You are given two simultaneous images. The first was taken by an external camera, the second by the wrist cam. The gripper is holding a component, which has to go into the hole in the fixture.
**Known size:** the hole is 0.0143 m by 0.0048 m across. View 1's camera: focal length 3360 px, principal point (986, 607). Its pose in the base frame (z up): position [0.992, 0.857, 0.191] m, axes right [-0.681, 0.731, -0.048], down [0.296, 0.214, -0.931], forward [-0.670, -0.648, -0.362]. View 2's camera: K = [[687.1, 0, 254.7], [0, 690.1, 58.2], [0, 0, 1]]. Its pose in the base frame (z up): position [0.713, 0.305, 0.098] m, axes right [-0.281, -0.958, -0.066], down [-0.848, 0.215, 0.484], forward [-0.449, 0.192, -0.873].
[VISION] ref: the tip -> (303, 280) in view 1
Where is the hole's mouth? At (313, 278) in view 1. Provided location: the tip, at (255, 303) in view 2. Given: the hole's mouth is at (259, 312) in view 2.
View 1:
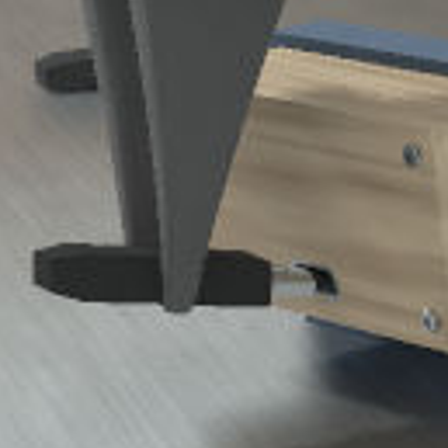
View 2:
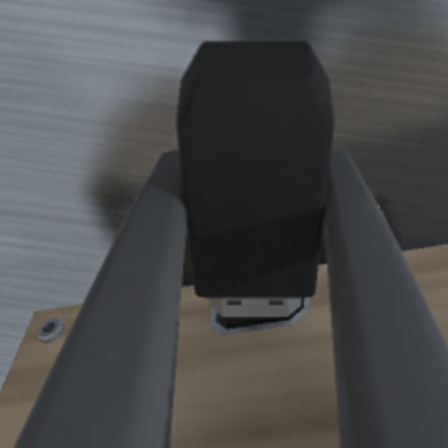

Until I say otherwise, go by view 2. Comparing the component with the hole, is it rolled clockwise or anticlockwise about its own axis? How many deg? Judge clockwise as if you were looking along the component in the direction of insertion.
Anticlockwise, 2 deg
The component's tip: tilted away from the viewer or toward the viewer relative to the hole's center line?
Away
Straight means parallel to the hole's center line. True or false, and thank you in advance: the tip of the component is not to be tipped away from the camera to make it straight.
True
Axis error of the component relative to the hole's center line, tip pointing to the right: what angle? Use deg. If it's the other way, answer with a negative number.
-11
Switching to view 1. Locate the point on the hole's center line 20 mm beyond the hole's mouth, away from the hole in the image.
(225, 303)
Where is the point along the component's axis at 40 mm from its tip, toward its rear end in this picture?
(95, 273)
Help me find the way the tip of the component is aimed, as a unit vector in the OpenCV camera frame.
[0.86, -0.01, 0.52]
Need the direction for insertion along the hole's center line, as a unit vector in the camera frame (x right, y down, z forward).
[0.68, -0.30, 0.67]
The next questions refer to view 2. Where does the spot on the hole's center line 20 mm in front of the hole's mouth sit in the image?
(219, 216)
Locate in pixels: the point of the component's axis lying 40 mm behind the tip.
(255, 124)
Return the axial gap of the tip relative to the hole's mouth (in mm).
2.1 mm
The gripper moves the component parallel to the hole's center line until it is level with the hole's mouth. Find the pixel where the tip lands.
(258, 313)
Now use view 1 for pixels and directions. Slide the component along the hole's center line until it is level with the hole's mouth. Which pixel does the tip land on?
(312, 278)
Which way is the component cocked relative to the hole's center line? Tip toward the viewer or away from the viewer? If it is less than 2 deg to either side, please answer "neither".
Toward
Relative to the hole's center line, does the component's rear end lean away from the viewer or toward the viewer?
Away
